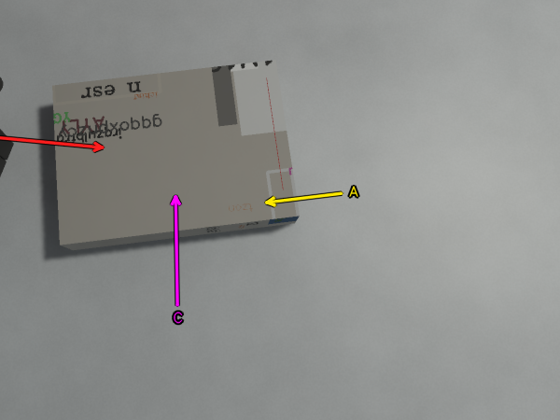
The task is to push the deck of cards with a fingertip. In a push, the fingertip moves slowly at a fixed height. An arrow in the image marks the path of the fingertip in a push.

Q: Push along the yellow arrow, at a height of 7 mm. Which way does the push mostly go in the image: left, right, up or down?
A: left

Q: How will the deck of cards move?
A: It slides, and turns clockwise by about 15° (seen from above).
